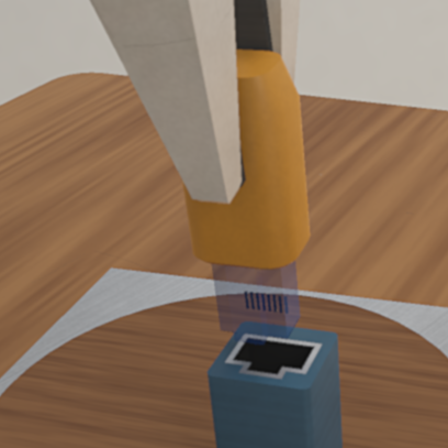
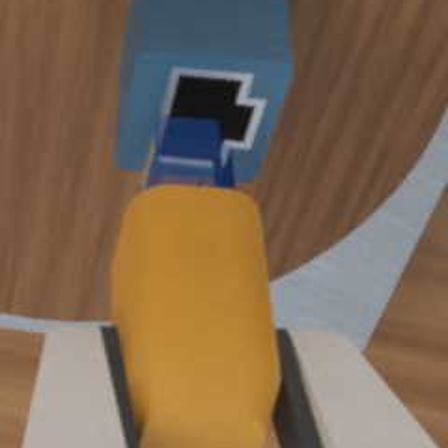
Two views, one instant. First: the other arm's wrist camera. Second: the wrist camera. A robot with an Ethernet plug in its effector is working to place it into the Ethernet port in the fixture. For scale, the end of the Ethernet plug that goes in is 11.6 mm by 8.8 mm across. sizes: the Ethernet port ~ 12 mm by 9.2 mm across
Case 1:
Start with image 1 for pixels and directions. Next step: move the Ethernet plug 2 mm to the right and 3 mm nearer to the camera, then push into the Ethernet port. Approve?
No. Tilt the Ethernet plug's tail end 3° further from the camera, pivoting on its tip. Then make that move, and guide it straight in.
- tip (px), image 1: (260, 324)
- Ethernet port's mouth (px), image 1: (274, 353)
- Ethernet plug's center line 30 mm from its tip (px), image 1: (242, 158)
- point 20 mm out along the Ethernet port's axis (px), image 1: (265, 245)
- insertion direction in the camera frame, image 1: [0.04, 0.87, 0.48]
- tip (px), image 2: (176, 156)
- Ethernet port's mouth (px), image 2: (199, 119)
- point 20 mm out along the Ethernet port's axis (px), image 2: (198, 231)
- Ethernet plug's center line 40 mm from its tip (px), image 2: (193, 415)
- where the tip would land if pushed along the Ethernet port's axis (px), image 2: (176, 135)
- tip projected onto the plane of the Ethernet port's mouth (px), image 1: (262, 344)
